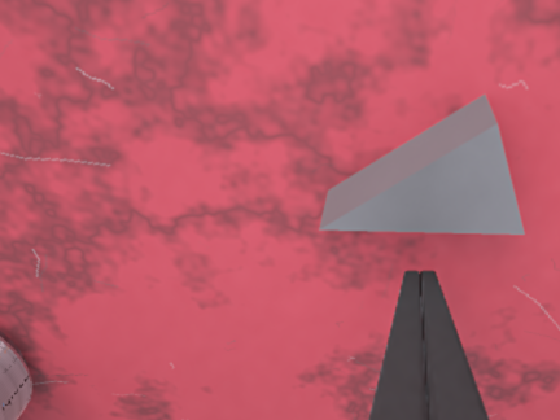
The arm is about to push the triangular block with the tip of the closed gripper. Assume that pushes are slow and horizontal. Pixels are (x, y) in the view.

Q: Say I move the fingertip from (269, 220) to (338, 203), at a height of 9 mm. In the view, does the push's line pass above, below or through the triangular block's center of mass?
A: Through it

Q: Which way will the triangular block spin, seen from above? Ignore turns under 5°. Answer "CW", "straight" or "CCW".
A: straight
